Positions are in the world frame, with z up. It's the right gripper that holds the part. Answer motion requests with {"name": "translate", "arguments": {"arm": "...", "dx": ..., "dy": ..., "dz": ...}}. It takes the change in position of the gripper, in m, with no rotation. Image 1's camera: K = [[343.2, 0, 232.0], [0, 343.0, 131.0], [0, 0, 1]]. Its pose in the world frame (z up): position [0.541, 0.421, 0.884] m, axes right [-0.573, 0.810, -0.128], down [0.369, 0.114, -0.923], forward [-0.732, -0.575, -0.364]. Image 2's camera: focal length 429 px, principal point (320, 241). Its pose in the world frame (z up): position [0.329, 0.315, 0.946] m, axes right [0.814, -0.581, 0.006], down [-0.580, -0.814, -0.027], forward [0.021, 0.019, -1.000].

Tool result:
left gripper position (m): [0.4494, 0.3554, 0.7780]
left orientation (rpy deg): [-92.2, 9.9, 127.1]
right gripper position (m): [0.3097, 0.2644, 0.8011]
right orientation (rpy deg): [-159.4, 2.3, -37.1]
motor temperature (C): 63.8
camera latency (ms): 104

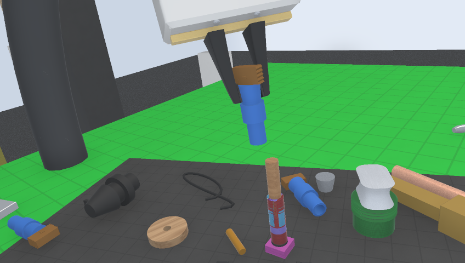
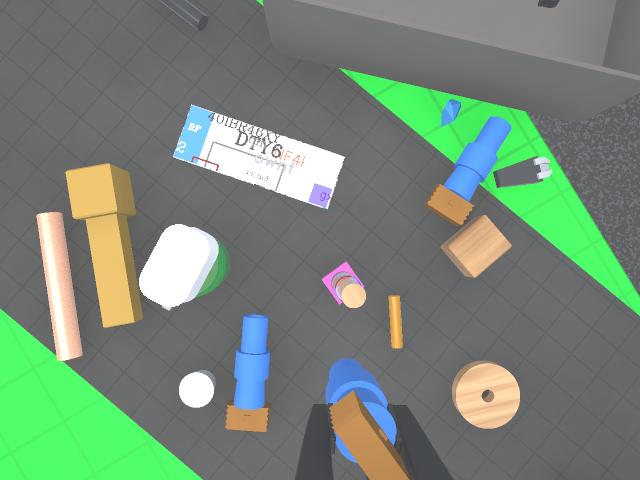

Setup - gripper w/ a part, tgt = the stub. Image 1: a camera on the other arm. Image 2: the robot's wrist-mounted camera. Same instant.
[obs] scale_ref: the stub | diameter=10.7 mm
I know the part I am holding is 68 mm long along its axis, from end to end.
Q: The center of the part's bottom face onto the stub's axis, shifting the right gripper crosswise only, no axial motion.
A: {"name": "translate", "arguments": {"arm": "right", "dx": 0.0223, "dy": 0.0255, "dz": 0.0000}}
